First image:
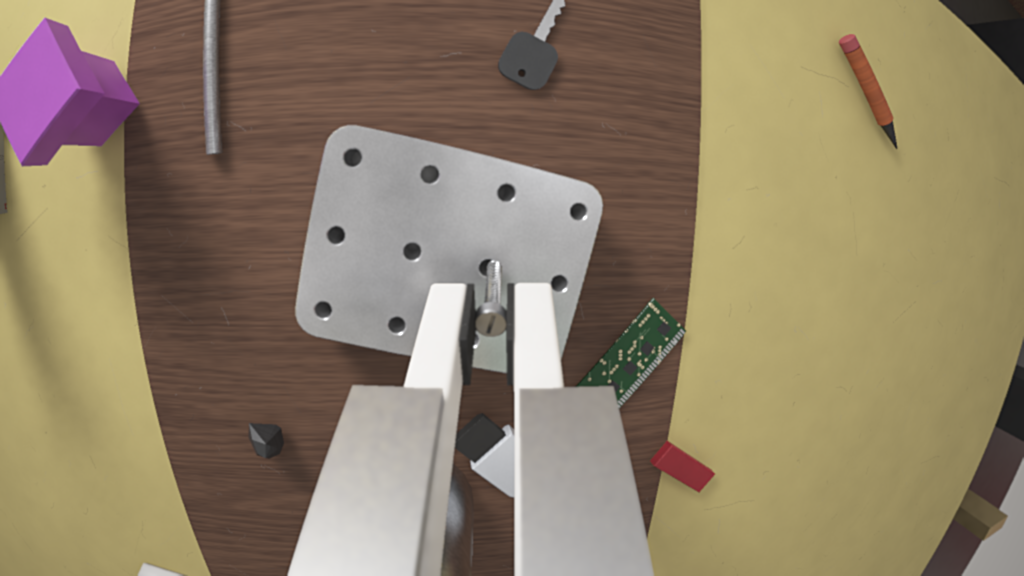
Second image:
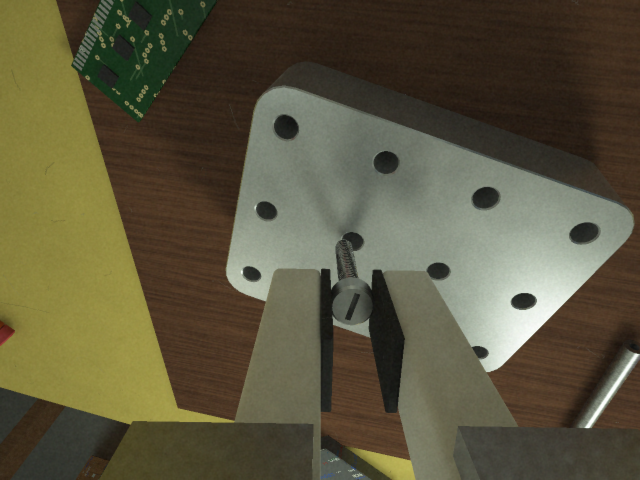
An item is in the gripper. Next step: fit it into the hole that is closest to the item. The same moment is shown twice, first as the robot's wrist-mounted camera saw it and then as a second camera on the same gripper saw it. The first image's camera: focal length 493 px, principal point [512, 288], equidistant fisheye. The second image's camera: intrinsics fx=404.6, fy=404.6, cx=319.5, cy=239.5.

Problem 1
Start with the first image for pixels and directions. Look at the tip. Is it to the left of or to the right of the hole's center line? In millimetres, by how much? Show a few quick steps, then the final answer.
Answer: Tip at [494, 266], hole at [487, 268]
Gap along the axis ≈ 2.5 mm
Pushed straight in, it lands at [494, 265]
Its miss has a component of 6.3 px right
Scale that way ≈ 2.38 px/mm
Offset = 6.3 / 2.38 = 2.6 mm
Answer: 2.6 mm right
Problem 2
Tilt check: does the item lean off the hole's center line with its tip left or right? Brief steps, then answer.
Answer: Tip at [494, 266]
30 mm back along its center line: [492, 305]
If it were straight, that would be at [507, 282]
The difference has a component of 14.8 px left
At about 2.78 px/mm, that's 14.8 / 2.78 = 5.3 mm
Its rear end leans asin(5.3 / 30) = 10° that way, so its tip points right
Answer: right
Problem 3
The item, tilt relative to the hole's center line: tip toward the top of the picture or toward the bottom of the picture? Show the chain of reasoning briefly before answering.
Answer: Tip at [494, 266]
30 mm back along its center line: [492, 305]
If it were straight, that would be at [507, 282]
The difference has a component of 23.9 px toward the bottom of the picture
At about 2.73 px/mm, that's 23.9 / 2.73 = 8.8 mm
Its rear end leans asin(8.8 / 30) = 17° that way, so its tip points toward the top of the picture
Answer: up
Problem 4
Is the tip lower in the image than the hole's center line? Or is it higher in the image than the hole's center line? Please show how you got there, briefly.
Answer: Tip at [494, 266], hole at [487, 268]
Gap along the axis ≈ 2.5 mm
Pushed straight in, it lands at [494, 265]
Its miss has a component of 2.4 px toward the top of the picture
Scale that way ≈ 2.36 px/mm
Offset = 2.4 / 2.36 = 1.0 mm
Answer: higher
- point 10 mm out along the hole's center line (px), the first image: [491, 272]
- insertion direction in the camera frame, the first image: [-0.18, -0.23, 0.96]
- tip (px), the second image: [343, 247]
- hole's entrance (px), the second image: [352, 241]
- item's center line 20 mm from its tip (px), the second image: [347, 270]
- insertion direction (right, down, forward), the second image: [0.19, -0.59, 0.79]
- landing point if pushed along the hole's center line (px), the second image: [344, 242]
